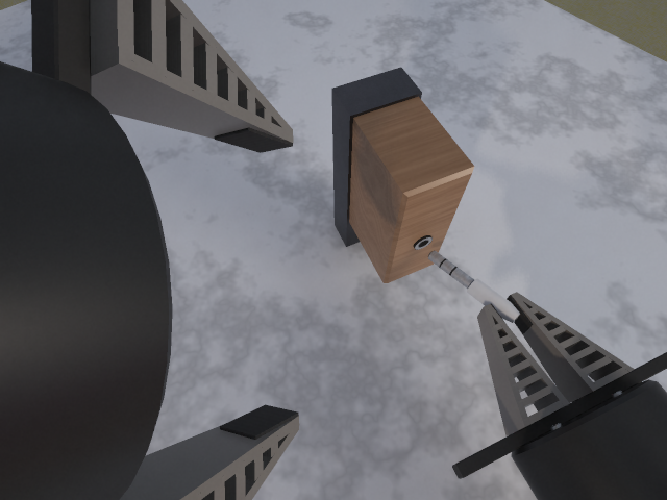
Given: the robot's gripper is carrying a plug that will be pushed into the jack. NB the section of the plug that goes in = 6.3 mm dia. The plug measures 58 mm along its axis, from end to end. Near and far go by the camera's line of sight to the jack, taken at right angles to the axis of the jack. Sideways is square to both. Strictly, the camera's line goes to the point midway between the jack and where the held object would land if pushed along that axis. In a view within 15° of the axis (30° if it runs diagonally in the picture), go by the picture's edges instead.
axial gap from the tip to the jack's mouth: 5.2 mm
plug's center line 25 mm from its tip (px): (465, 279)
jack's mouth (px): (423, 243)
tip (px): (430, 254)
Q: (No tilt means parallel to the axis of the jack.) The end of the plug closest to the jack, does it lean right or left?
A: It leans left.
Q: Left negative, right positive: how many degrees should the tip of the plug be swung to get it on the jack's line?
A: 19°
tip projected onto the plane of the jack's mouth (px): (426, 247)
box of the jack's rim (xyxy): [418, 239, 428, 247]
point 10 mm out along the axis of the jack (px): (432, 257)
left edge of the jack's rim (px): (418, 246)
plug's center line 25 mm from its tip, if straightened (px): (453, 289)
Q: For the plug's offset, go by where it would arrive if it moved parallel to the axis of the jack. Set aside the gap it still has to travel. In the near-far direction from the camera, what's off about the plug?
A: It's too far from the camera.
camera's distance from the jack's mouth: 24.5 cm
